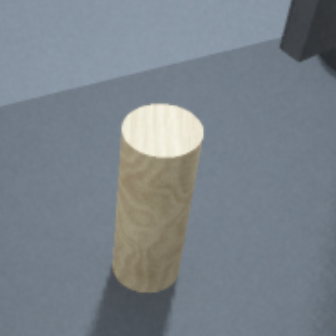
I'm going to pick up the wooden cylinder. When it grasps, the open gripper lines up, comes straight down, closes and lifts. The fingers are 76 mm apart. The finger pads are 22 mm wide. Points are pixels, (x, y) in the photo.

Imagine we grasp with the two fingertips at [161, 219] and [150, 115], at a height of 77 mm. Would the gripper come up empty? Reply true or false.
false
